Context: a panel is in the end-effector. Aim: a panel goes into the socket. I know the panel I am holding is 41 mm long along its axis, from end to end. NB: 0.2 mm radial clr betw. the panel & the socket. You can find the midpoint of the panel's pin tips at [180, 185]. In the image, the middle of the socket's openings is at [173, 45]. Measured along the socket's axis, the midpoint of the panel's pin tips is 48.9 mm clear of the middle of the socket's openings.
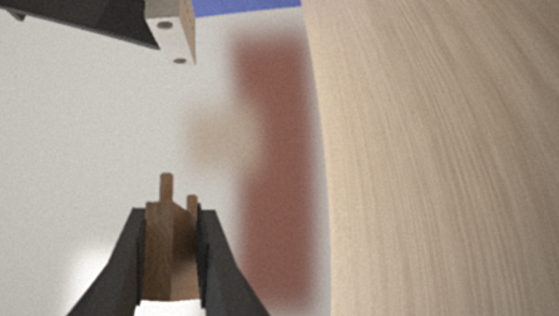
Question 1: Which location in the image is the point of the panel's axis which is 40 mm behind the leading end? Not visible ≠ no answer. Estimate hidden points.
[177, 296]
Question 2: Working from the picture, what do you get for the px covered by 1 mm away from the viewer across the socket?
1.2
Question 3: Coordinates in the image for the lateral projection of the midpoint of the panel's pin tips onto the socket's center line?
[171, 182]
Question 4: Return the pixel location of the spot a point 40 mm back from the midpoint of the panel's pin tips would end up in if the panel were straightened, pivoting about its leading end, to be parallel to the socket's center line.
[178, 293]
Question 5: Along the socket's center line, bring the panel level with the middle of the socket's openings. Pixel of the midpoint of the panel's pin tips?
[181, 59]
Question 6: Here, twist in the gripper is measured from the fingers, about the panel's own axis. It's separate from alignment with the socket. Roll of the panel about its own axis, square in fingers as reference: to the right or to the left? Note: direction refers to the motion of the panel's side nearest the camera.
Left
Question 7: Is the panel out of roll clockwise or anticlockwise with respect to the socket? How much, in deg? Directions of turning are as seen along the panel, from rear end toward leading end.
Anticlockwise, 8 deg
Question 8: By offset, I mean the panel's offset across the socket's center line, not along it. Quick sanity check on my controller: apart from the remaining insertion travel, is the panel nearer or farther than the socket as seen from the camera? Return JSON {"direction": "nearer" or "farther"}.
{"direction": "farther"}
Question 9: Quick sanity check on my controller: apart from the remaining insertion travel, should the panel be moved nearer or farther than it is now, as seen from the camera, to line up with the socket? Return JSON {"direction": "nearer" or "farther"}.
{"direction": "nearer"}
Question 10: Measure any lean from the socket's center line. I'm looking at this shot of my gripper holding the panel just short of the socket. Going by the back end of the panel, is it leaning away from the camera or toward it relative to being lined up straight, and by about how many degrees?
Toward the camera, 12°
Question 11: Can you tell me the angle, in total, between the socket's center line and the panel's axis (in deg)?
12 deg
